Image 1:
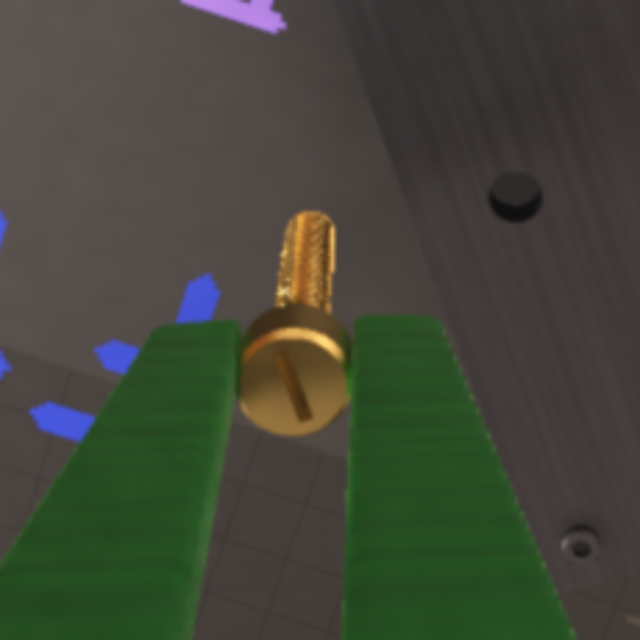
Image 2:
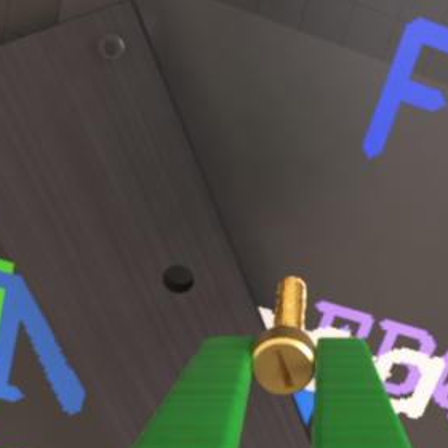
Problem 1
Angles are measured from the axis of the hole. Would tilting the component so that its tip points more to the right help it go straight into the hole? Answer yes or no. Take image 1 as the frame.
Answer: yes
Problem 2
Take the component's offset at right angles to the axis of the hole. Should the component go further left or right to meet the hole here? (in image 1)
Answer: right
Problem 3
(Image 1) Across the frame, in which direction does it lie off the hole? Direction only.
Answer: left
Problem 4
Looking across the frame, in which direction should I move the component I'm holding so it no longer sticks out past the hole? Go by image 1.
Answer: To the right.
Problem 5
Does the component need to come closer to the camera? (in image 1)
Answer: Yes.
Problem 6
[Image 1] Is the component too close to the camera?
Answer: No.
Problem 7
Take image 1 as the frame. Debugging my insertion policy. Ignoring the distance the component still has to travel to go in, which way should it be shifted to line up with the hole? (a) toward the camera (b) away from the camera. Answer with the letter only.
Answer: a
